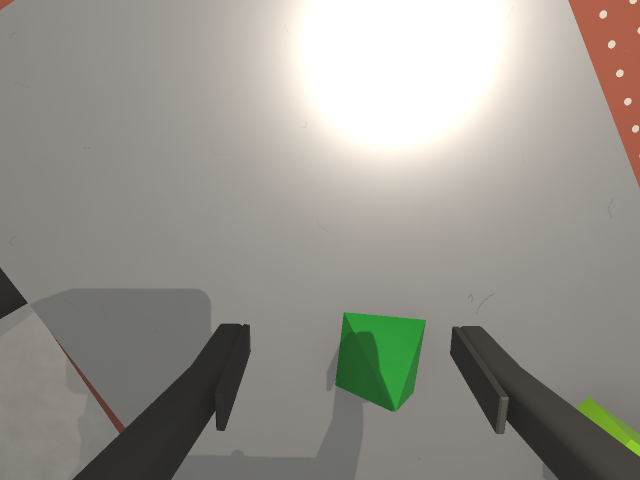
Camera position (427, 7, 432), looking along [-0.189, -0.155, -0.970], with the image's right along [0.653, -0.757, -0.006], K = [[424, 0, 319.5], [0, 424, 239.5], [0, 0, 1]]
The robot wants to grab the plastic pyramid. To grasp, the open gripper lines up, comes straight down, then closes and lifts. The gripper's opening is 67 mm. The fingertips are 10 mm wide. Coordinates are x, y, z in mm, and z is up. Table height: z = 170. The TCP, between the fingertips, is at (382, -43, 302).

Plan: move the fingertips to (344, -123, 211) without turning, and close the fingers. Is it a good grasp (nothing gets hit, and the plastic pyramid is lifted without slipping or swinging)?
Yes

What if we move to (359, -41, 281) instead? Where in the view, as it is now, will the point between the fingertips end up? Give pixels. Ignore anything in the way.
(303, 351)

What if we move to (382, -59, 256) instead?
(369, 311)
